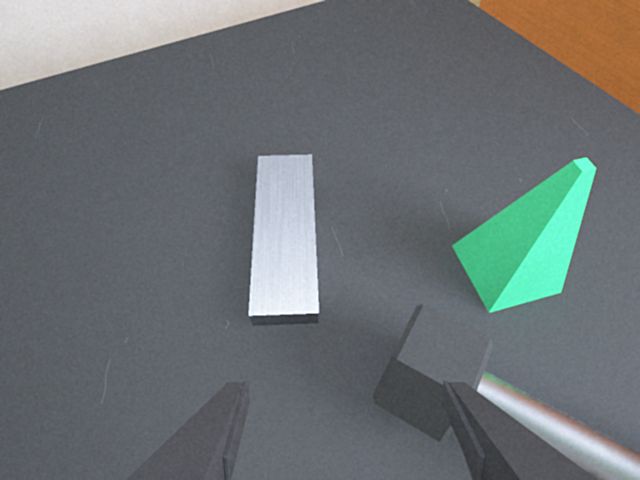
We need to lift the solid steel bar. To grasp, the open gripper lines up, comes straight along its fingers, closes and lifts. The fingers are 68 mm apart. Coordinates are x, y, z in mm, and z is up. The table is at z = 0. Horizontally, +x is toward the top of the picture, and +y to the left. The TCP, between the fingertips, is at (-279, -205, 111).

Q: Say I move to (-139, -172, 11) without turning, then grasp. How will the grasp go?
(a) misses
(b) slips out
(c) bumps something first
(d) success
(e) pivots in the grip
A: d

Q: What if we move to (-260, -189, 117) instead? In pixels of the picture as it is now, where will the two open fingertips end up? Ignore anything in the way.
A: (207, 331) and (392, 331)

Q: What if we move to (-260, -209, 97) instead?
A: (267, 351) and (433, 351)
